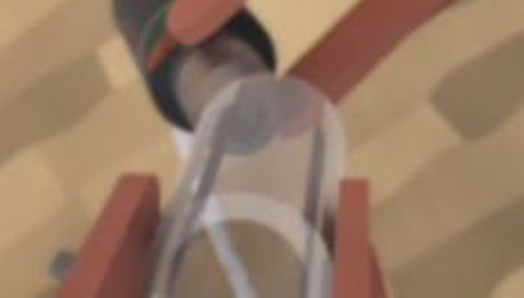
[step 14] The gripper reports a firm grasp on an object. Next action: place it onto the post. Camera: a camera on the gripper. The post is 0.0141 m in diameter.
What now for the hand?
Swing the object's tail end 21° to the right, pivoting on its leading end. Move the object 1.7 mm toward the bottom of the picture. Then guide it straight on.

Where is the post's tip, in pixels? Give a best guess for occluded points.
[244, 119]

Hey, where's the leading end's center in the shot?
[270, 145]

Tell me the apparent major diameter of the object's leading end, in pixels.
150

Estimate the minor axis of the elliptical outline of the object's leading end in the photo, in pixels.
146

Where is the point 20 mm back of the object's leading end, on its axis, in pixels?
[254, 214]

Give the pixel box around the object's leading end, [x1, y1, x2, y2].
[195, 72, 345, 218]

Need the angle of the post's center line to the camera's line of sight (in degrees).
26

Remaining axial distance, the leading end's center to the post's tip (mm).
13.7 mm

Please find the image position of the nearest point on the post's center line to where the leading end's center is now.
[269, 158]

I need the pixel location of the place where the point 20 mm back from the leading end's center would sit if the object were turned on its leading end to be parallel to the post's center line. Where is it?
[315, 214]

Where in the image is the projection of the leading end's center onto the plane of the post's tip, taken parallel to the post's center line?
[245, 107]

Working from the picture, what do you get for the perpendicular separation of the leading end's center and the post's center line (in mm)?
1.7
